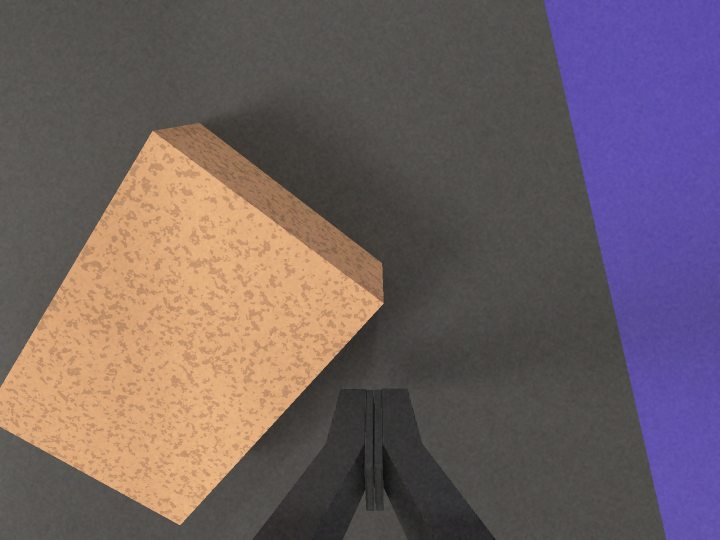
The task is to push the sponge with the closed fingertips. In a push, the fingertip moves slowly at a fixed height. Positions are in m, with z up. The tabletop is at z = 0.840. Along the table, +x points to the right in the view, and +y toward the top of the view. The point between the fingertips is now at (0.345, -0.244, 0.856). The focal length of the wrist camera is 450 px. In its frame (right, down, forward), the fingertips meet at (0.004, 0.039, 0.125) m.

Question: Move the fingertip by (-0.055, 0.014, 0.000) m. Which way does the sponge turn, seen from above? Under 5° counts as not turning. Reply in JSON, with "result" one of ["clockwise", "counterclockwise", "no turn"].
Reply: {"result": "clockwise"}

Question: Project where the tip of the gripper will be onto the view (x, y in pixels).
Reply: (169, 362)

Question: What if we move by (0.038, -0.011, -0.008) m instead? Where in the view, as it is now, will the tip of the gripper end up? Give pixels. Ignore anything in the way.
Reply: (499, 423)

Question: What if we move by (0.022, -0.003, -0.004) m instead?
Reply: (451, 410)

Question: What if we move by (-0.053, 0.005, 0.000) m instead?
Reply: (184, 392)
